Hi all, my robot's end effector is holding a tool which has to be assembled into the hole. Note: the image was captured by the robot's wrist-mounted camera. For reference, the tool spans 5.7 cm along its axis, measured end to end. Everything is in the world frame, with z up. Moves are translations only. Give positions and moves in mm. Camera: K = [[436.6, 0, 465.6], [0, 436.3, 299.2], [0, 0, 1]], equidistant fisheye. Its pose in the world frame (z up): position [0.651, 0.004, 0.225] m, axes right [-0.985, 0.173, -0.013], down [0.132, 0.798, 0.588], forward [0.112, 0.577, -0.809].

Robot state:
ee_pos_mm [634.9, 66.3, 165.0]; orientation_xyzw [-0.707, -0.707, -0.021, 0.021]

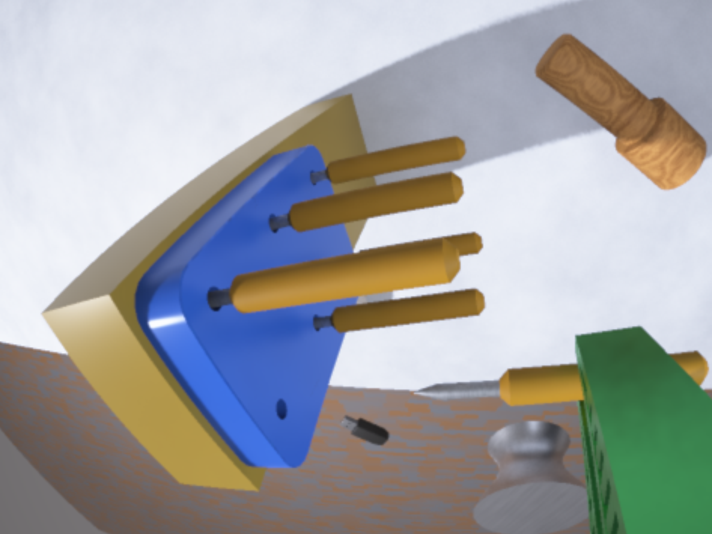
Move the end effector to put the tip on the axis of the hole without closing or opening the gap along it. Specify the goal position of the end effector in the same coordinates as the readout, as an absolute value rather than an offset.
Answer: [634.9, 71.5, 162.4]
